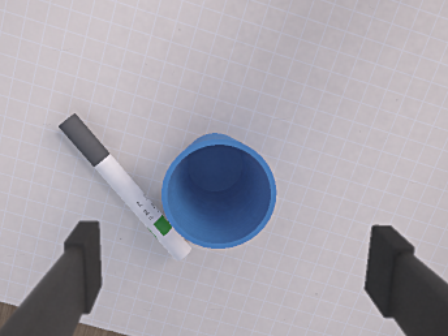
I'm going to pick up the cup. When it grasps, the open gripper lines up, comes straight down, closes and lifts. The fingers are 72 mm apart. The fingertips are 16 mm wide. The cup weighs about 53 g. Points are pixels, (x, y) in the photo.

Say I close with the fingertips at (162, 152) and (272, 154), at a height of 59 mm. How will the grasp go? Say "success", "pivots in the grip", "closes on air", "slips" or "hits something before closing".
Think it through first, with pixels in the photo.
Way in: clear.
The fingers overlap it by 23 mm from their tips.
Width at the pads: 62 mm
Once gripped, the pads press on it about 20° from head-on.
Weight: about 53 g
Center of mass: (216, 177), 23 mm horizontally from the middle of where it's gripped
The pads can hold that.
Answer: success
